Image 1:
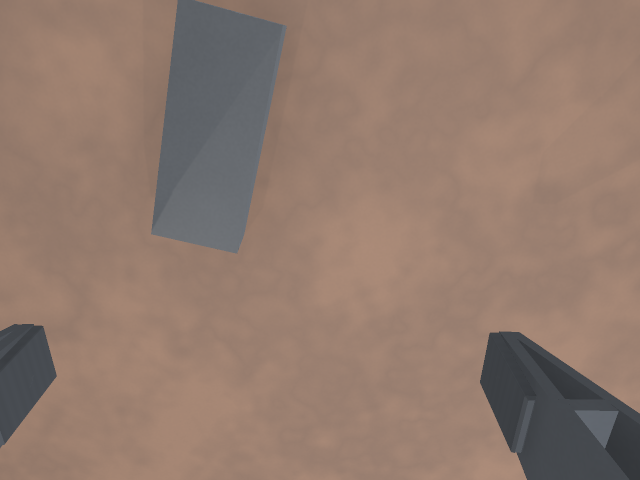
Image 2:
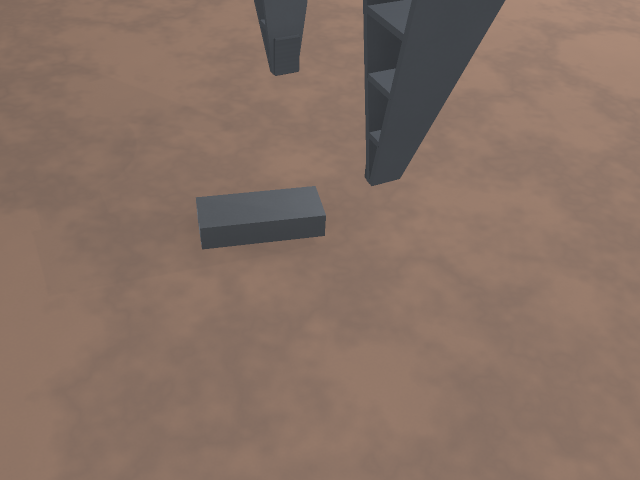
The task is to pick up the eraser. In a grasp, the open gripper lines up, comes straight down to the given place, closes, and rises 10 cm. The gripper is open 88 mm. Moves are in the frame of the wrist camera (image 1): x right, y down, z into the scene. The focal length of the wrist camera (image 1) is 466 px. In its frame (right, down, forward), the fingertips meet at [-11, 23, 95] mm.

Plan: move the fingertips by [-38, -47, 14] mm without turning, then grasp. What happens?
It's held firmly, and lifts cleanly.

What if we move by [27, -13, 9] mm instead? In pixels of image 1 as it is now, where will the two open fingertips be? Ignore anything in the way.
[196, 282] and [591, 288]
